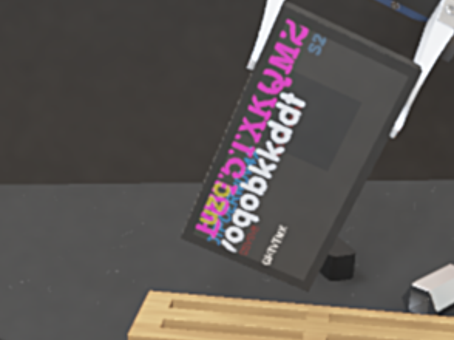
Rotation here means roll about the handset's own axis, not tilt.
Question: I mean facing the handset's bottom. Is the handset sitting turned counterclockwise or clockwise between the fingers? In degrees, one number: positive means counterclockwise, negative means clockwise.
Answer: -3
